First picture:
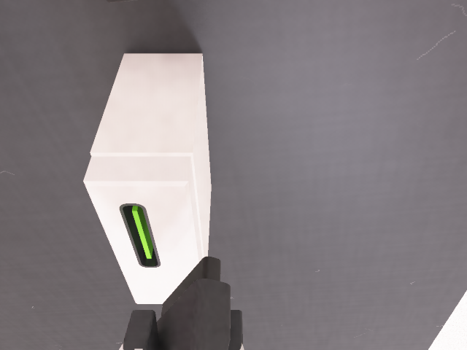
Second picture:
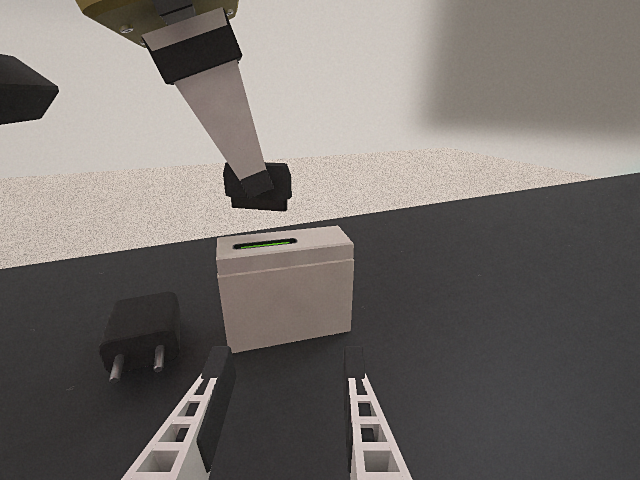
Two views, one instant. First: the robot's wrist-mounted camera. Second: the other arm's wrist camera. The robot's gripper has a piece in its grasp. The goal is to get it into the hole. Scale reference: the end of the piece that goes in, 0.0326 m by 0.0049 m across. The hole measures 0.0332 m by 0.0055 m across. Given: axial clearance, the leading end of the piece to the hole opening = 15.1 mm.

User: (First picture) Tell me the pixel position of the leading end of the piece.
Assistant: (189, 283)

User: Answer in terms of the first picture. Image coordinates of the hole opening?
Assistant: (142, 239)

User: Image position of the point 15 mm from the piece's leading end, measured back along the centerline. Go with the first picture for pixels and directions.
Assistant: (184, 338)

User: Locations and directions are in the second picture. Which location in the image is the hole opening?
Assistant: (265, 243)

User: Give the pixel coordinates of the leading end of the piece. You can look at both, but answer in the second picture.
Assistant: (259, 208)

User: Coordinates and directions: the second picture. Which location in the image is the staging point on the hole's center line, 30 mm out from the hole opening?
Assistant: (261, 190)

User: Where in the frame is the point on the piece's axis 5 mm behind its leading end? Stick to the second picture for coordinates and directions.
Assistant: (258, 200)

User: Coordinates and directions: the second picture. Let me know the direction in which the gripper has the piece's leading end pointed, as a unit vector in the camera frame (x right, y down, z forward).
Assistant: [-0.01, 0.91, 0.41]

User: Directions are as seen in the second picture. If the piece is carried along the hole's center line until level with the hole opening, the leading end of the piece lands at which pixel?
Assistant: (261, 232)

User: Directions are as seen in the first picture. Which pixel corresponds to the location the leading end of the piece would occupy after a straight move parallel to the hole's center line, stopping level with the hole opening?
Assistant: (192, 237)

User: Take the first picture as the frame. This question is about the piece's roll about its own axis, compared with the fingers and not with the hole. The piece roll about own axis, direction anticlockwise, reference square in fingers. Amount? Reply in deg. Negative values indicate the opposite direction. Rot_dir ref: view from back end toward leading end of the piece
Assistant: -27

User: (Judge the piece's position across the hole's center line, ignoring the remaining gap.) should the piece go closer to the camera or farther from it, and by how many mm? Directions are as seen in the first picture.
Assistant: farther from the camera, 3.7 mm

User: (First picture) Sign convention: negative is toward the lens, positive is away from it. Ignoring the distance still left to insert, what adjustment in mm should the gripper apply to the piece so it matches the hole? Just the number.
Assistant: 3.7

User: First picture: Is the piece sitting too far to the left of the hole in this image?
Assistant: No

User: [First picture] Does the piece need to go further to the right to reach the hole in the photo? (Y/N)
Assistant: N

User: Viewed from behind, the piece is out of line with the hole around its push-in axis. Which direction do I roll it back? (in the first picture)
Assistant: Counterclockwise

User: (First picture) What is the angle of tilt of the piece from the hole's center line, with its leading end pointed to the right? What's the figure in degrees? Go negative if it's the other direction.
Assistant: 0
